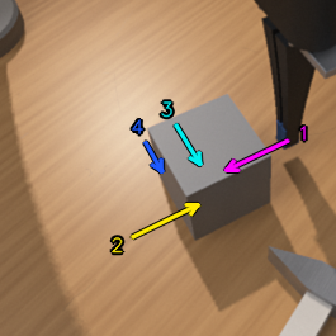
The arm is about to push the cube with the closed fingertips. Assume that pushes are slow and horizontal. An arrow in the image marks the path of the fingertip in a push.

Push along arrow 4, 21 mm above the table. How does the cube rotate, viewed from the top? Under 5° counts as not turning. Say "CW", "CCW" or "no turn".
CCW
